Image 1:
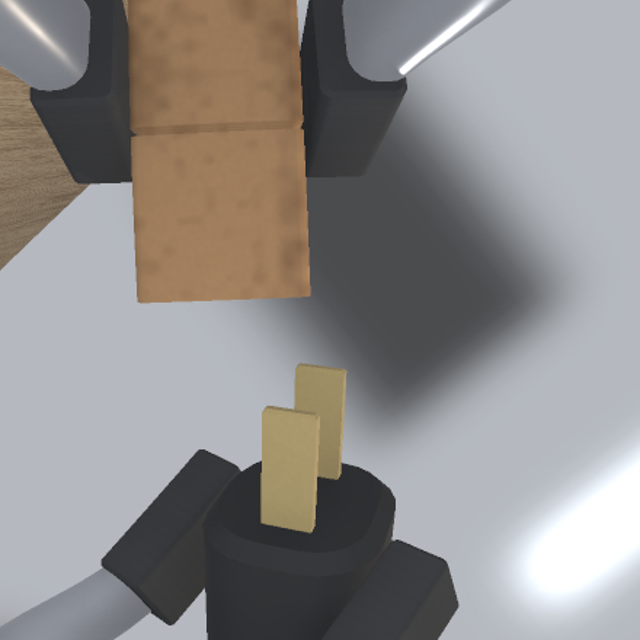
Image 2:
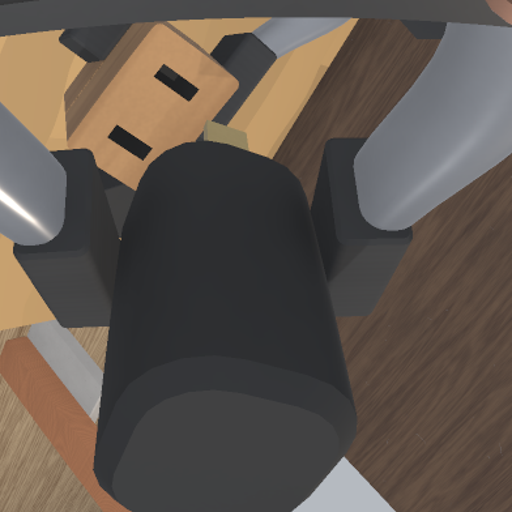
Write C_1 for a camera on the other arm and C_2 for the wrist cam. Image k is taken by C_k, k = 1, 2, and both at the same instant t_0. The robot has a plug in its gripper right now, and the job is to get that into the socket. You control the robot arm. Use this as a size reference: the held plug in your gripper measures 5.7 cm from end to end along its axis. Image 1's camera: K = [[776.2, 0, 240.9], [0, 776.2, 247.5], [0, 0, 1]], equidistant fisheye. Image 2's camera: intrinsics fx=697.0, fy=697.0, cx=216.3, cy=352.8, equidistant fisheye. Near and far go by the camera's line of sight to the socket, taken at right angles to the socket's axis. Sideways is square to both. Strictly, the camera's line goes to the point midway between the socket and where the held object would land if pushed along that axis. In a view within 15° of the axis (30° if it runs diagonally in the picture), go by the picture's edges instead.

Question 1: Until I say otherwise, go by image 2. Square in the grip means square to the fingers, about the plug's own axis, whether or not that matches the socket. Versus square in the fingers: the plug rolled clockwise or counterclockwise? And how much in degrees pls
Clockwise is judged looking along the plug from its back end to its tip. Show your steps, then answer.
Across its tip, its midline runs from (190, 157) to (228, 169)
Square in the fingers, that would run from (189, 164) to (230, 162)
So it's rolled about 23° clockwise
Answer: Clockwise, 23°

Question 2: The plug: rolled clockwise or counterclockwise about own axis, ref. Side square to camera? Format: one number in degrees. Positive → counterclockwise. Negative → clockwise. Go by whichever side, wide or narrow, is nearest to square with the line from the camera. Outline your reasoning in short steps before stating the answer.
Across its tip, its midline runs from (190, 157) to (228, 169)
Square to the camera, that would run from (189, 164) to (230, 162)
So it's rolled about 23° clockwise
Answer: -23

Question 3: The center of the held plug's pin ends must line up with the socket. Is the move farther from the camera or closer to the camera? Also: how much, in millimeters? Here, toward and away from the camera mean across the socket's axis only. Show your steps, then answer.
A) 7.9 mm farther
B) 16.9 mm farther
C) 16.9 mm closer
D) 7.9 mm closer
Image 2: tip at (209, 163), socket at (153, 113)
Image 1: tip at (307, 387), socket at (227, 290)
Let g be the gap along the axis, d the offset away from image 2's camera, and s the offset to the right in image 2
s ≈ 3.9 mm
In image 2 it looks 10.9 mm out along the axis: 0.3 g + 0.95 d - 0.05 s = 10.9
In image 1 it looks 11.9 mm out along the axis: 1.0 g - 0.03 d + 0.07 s = 11.9
Solving: g = 11.9 mm, d = 7.9 mm
Answer: D

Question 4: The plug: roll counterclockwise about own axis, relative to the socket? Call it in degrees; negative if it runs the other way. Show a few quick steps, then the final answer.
Across its tip, its midline runs from (190, 157) to (228, 169)
Matched to the socket, that would run from (194, 152) to (225, 174)
So it's rolled about 20° counterclockwise
Answer: 20

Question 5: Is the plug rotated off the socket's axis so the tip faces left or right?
Right

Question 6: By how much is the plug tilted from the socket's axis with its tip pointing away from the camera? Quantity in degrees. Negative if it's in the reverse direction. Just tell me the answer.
-3

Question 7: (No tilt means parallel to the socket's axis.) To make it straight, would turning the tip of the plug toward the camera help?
No

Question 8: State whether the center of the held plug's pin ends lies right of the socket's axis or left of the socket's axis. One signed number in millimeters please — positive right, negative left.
3.9

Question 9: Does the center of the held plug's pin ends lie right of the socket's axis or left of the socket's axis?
Right
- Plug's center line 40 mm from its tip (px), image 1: (296, 635)
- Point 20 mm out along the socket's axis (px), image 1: (235, 455)
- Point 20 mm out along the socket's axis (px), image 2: (172, 150)
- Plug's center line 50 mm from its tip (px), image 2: (220, 412)
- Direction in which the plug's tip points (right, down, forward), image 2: [-0.03, -0.70, 0.71]
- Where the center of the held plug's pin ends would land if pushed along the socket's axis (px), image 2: (195, 140)
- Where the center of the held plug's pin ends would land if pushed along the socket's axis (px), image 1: (303, 287)

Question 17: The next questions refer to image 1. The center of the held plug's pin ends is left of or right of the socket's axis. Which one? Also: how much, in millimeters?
Right, 8.8 mm

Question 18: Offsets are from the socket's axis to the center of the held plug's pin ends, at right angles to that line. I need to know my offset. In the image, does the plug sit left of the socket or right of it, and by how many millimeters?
Right of it, 8.8 mm
